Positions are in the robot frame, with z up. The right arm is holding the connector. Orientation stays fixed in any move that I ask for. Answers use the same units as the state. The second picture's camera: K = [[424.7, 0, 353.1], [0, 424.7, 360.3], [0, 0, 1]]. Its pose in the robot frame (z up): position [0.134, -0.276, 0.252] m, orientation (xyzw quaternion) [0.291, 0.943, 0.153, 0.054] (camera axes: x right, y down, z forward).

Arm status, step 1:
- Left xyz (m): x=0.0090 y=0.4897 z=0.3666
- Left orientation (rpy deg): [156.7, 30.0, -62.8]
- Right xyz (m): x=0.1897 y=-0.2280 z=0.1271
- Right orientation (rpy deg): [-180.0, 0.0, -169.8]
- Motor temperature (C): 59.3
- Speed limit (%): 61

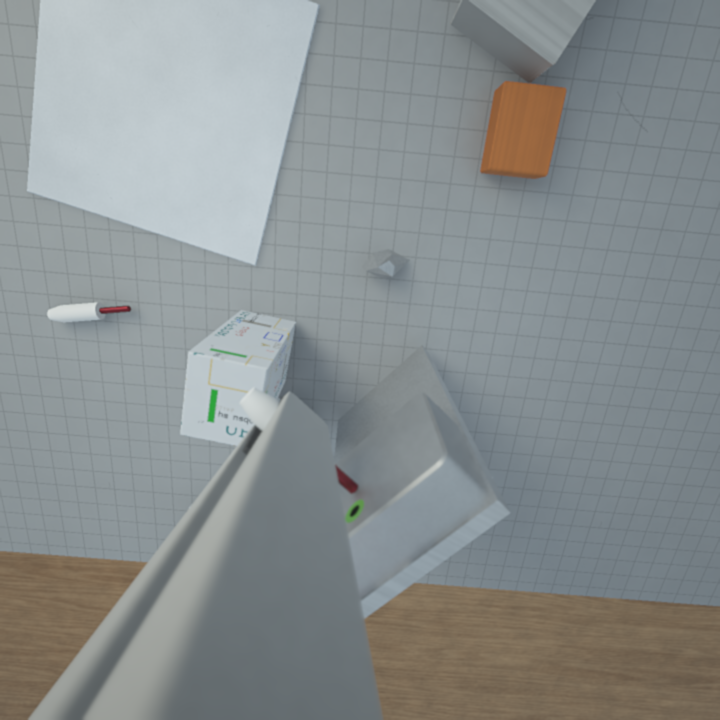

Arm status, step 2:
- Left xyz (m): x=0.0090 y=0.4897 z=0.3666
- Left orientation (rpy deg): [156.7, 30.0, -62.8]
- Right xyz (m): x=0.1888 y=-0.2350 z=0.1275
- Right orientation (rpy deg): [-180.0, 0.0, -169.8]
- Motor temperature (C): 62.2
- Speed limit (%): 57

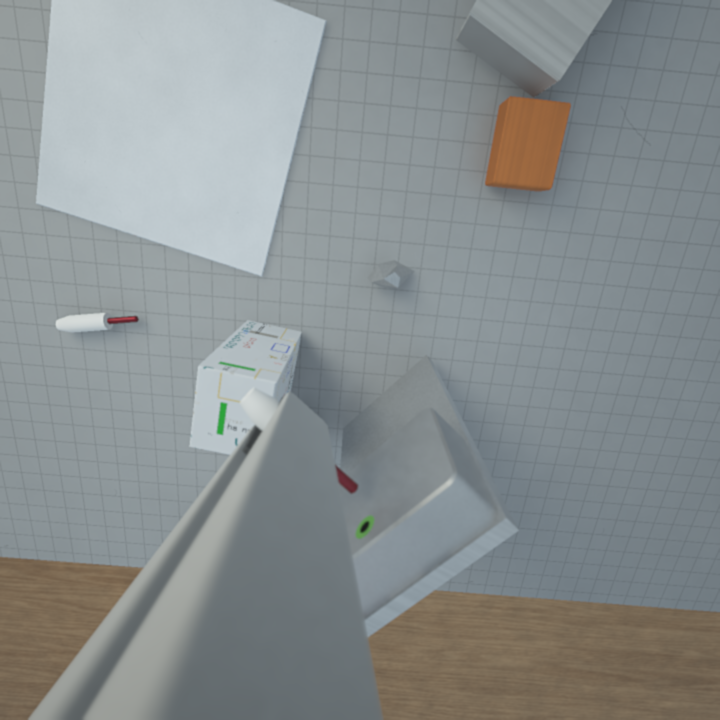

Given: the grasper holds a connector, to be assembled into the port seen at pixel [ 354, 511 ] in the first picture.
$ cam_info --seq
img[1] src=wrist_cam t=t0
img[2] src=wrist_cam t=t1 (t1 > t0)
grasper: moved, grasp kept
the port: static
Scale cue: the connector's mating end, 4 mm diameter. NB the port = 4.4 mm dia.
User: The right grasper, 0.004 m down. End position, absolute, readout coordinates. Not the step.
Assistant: x=0.1888 y=-0.2350 z=0.1235
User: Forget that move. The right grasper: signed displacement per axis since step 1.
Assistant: x=-0.0009 y=-0.0070 z=0.0004
